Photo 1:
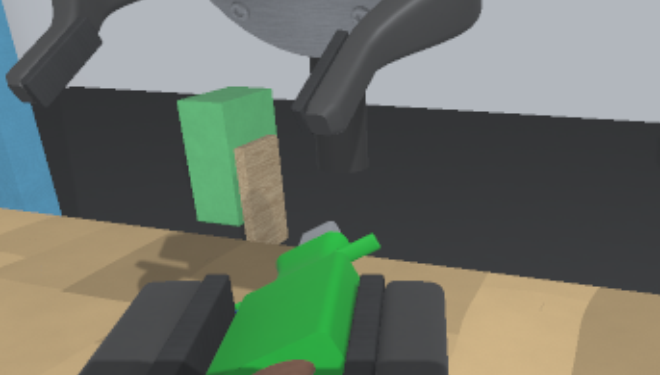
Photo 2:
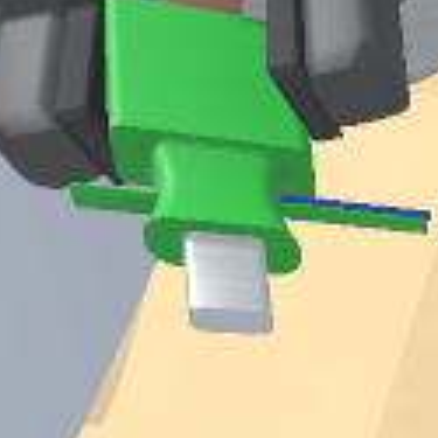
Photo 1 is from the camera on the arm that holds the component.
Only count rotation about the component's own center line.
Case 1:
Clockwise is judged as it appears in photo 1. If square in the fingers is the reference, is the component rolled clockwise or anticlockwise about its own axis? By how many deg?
Anticlockwise, 26 degrees
